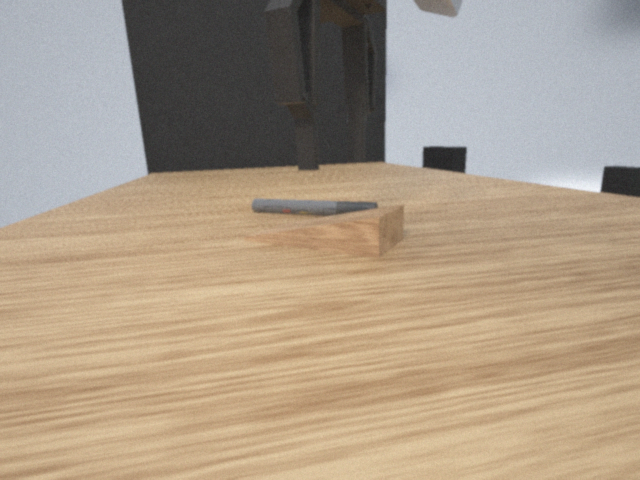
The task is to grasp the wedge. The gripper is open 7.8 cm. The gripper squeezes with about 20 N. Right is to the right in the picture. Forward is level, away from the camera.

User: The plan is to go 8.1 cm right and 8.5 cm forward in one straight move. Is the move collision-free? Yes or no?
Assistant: Yes
